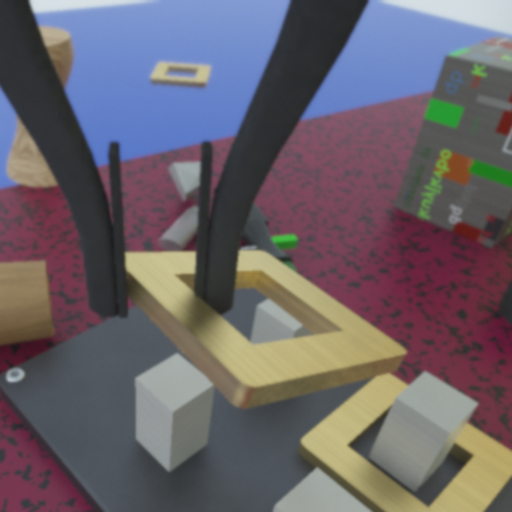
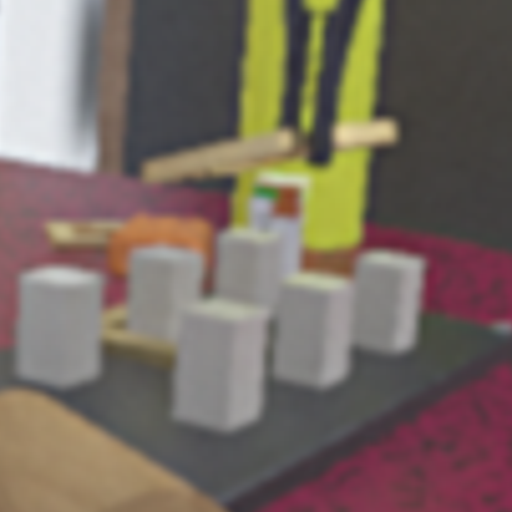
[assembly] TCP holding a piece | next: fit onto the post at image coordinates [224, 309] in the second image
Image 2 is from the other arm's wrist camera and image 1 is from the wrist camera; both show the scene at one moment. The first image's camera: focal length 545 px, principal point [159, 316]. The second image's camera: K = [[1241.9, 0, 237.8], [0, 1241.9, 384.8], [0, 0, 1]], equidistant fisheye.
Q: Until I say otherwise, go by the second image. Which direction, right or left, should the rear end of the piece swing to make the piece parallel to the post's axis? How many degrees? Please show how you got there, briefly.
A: Lower end at [271, 161]
10 mm back along its center line: [264, 120]
If it were straight, that would be at [275, 120]
The difference has a component of 10.6 px left
At about 4.15 px/mm, that's 10.6 / 4.15 = 2.6 mm
Its rear end leans asin(2.6 / 10) = 15° that way, so its lower end points right
Answer: 15° right

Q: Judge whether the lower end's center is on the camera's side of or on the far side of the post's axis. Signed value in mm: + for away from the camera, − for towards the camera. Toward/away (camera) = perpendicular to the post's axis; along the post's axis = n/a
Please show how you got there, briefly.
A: The second image: lower end at [271, 161], post at [224, 309]
The first image: lower end at [250, 321], post at [175, 380]
Let g be the gap along the axis, d the offset away from the second image's camera, and s the offset to the right in the second image
s ≈ 8.5 mm
In the second image it looks 36.7 mm out along the axis: 0.97 g + 0.23 d = 36.7
In the first image it looks 14.6 mm across the axis (right is positive): 0.96 d - 0.28 s = 14.6
Solving: g = 33.6 mm, d = 17.7 mm
Answer: 17.7

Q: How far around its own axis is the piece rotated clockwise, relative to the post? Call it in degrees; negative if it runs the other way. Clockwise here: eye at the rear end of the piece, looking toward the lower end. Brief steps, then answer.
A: Across its lower end, its midline runs from [203, 175] to [346, 145]
Matched to the post, that would run from [195, 177] to [354, 144]
So it's rolled about 9° clockwise
Answer: 9

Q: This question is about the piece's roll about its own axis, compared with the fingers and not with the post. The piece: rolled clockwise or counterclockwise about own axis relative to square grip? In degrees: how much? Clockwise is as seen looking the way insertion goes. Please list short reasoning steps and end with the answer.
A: Across its lower end, its midline runs from [203, 175] to [346, 145]
Square in the fingers, that would run from [244, 169] to [303, 151]
So it's rolled about 33° counterclockwise
Answer: 33° counterclockwise

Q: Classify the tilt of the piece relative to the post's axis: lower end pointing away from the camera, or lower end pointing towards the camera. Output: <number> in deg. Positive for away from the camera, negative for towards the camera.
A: -9

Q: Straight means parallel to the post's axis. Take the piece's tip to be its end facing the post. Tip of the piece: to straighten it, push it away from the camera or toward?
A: Away

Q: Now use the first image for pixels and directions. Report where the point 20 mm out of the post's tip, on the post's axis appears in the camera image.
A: [178, 324]

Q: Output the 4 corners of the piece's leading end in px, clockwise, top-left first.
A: [105, 273], [257, 266], [400, 371], [237, 412]

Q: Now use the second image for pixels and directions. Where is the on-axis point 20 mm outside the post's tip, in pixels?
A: [230, 225]

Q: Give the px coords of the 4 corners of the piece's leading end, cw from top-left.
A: [142, 184], [287, 151], [398, 139], [259, 168]

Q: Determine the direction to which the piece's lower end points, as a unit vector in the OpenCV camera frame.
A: [0.18, 0.98, 0.13]

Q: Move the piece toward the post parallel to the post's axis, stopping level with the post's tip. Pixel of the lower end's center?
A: [260, 296]

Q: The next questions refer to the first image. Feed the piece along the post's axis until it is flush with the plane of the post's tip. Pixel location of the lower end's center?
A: [232, 424]

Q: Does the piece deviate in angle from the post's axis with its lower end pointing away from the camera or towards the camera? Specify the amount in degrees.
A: 13° towards

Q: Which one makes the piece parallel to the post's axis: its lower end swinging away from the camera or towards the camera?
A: Away
